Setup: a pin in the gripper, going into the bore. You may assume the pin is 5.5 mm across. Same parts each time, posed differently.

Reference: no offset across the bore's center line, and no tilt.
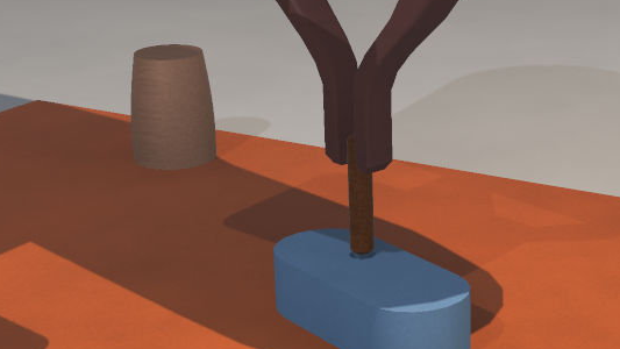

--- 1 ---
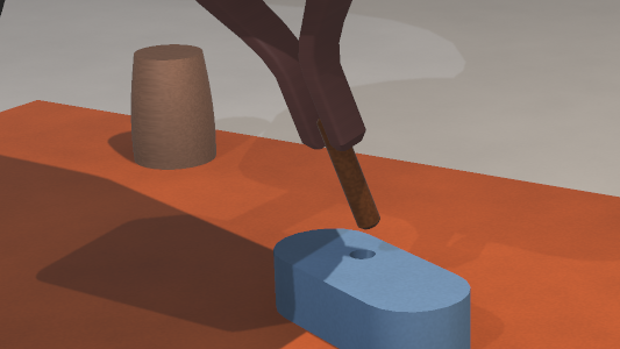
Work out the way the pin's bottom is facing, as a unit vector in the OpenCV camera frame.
[0.30, 0.88, 0.36]

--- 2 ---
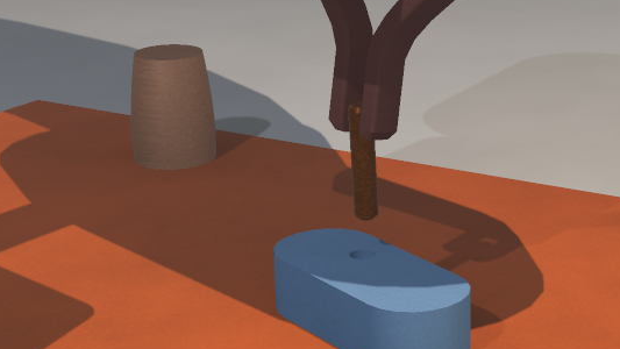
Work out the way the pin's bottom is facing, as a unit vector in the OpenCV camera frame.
[0.00, 0.90, 0.43]

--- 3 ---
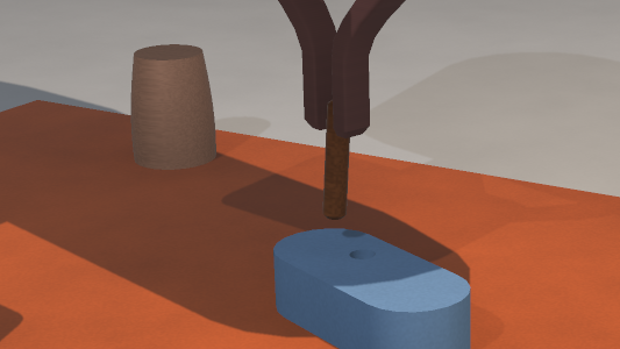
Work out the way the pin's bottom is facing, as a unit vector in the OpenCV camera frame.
[-0.08, 0.97, 0.24]

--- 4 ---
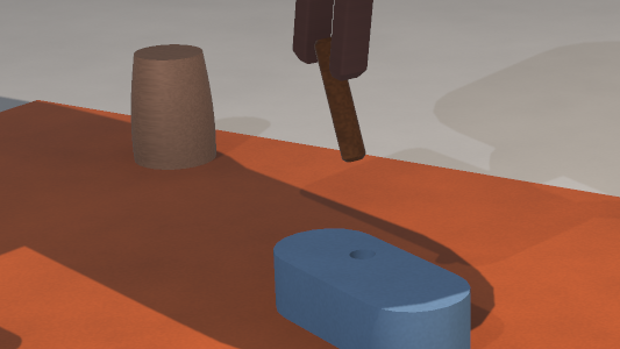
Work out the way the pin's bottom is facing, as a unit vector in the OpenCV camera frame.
[0.22, 0.97, 0.10]

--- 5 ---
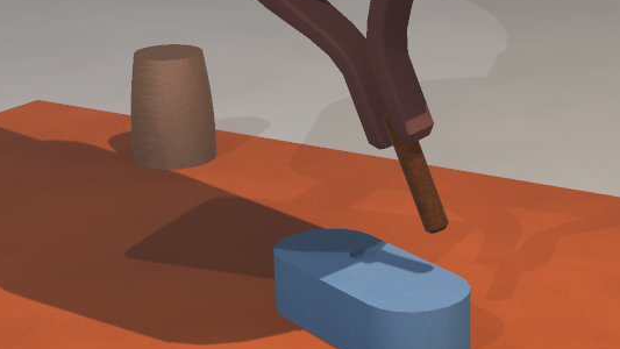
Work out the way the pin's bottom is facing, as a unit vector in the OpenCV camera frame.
[0.33, 0.93, 0.16]

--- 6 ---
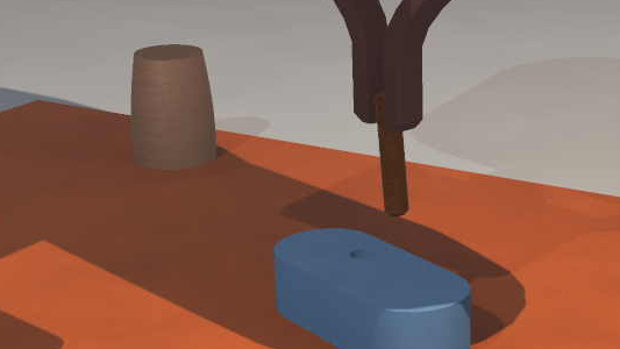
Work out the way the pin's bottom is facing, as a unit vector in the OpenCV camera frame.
[0.05, 0.96, 0.28]

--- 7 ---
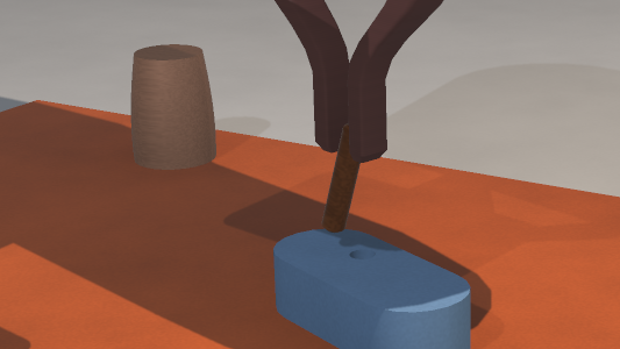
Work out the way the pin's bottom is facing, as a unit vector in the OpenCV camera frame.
[-0.26, 0.83, 0.49]
